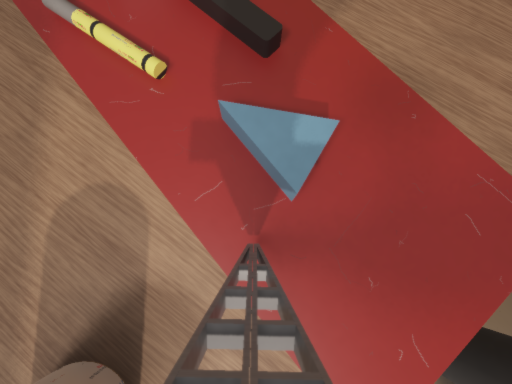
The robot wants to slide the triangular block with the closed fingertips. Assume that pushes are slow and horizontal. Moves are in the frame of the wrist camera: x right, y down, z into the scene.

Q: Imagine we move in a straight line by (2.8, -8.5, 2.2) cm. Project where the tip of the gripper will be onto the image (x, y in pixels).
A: (288, 137)

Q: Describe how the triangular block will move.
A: It slides, and turns counterclockwise by about 25° (seen from above).

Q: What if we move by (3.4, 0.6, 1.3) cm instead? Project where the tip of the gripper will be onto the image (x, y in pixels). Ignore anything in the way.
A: (296, 253)

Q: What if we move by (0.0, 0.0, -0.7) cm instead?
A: (253, 250)
